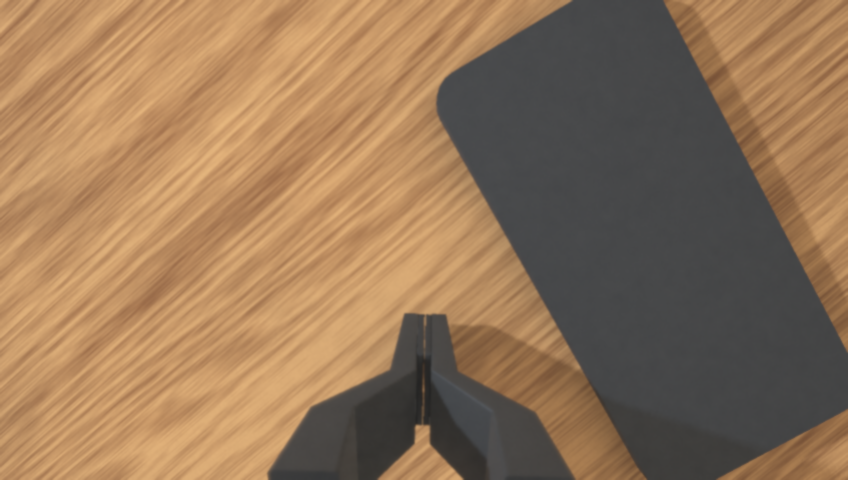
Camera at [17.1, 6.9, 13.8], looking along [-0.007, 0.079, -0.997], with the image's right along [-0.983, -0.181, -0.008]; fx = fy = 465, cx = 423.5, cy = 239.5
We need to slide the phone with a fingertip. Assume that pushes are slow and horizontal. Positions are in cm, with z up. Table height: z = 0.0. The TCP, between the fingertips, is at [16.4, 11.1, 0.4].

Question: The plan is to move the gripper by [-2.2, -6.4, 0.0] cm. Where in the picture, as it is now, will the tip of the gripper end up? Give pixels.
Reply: [540, 144]

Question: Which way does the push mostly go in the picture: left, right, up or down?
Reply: up

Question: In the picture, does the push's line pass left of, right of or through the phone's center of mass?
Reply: Left of it

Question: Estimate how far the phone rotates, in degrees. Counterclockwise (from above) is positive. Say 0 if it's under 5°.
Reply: -22

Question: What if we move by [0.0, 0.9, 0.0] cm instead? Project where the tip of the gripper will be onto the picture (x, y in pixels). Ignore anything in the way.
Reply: [418, 377]

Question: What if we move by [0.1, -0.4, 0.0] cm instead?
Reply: [423, 334]

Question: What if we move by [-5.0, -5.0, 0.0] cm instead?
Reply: [625, 210]

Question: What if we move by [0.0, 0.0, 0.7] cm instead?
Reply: [423, 355]
